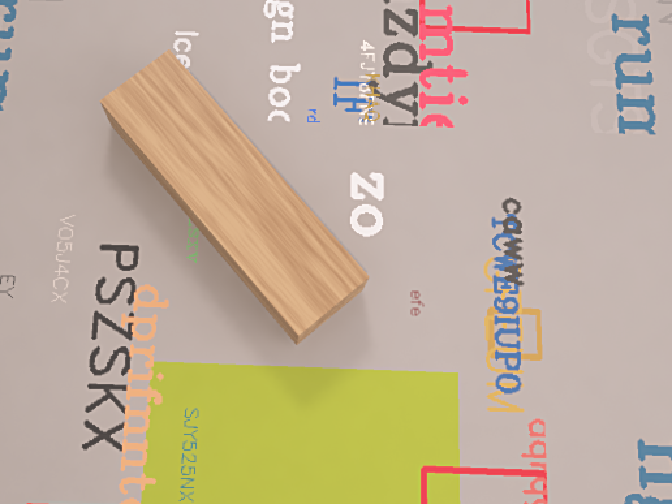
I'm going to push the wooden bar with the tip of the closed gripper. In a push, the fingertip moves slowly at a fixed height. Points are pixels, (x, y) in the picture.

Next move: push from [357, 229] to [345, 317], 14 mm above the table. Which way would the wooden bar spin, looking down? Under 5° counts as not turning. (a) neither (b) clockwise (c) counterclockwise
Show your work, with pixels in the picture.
In the picture, it goes mostly down.
The center of mass is at [232, 196].
The push's line passes right of the center of mass.
Pushing down, right of the center of mass, turns it clockwise.
Answer: b
